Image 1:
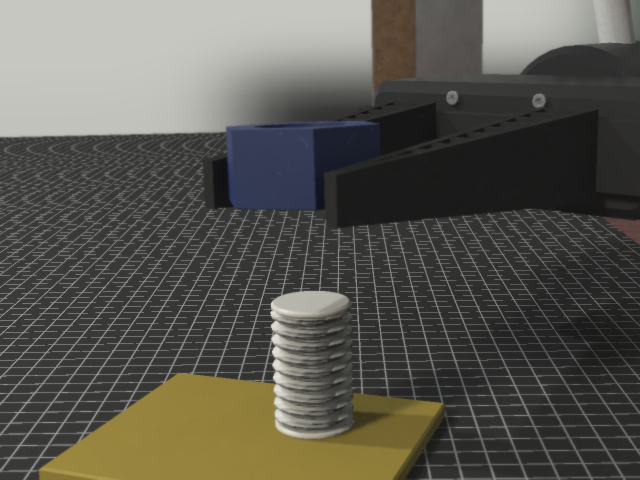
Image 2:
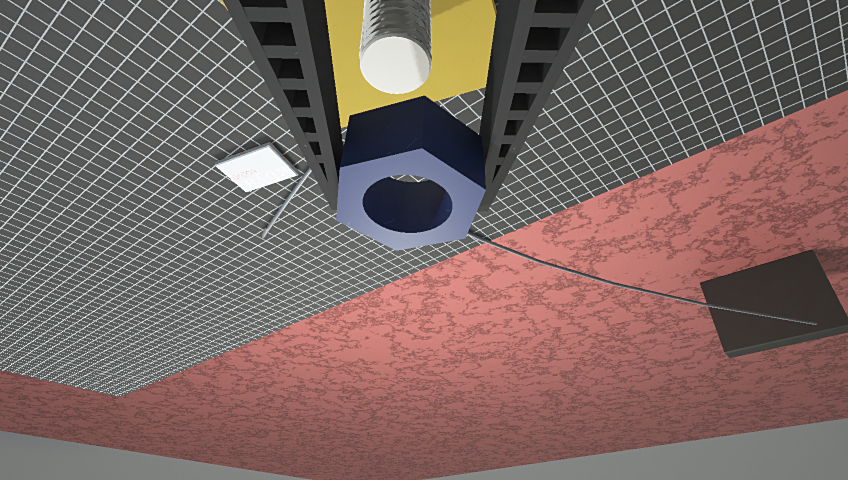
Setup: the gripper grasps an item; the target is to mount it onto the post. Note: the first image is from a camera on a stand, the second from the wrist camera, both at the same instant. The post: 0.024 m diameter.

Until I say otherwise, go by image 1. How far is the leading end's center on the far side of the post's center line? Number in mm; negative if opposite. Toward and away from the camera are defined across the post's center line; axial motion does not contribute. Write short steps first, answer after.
Image 1: leading end at (303, 200), post at (310, 301)
Image 2: leading end at (411, 153), post at (395, 66)
Let g be the gap along the axis, d the offset away from image 1's camera, and s the offset to the right in image 1
s ≈ -1.3 mm
In image 1 it looks 27.1 mm out along the axis: 0.96 g + 0.28 d = 27.1
In image 2 it looks 24.5 mm out along the axis: 0.61 g - 0.56 d - 0.57 s = 24.5
Solving: g = 30.8 mm, d = -8.9 mm
Answer: -8.9

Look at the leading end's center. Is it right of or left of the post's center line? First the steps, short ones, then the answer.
Leading end at (303, 200), post at (310, 301)
Gap along the axis ≈ 30.9 mm
Pushed straight on, it lands at (306, 310)
Its miss has a component of 4.8 px left
Scale that way ≈ 3.54 px/mm
Offset = 4.8 / 3.54 = 1.4 mm
Answer: left

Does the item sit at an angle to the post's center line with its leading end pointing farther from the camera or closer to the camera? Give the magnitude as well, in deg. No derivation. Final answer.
3° closer
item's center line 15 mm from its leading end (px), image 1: (301, 145)
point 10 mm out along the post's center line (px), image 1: (309, 267)
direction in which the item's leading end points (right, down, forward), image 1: [0.03, 0.99, 0.16]
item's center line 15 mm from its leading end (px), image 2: (408, 191)
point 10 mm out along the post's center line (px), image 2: (394, 87)
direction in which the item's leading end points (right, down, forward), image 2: [0.03, -0.81, 0.59]
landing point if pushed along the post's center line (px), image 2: (411, 85)
